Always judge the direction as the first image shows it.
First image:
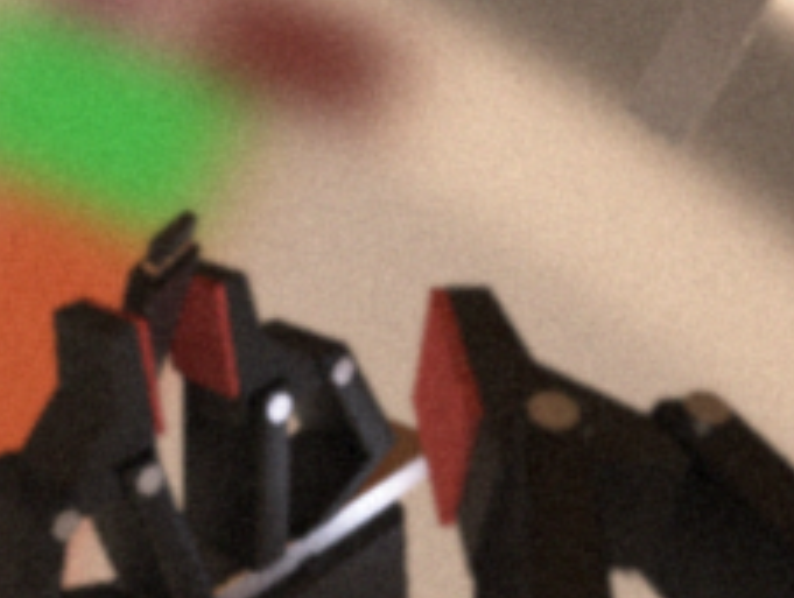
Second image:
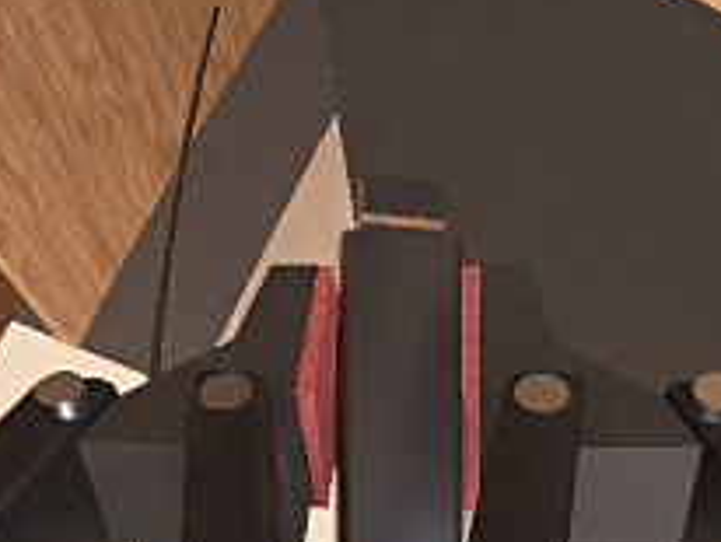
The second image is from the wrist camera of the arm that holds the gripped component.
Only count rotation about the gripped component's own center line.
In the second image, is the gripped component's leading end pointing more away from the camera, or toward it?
Away

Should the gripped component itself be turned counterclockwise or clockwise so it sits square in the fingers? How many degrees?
Clockwise, 17 degrees

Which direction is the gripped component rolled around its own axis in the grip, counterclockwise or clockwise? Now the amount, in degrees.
Counterclockwise, 17 degrees
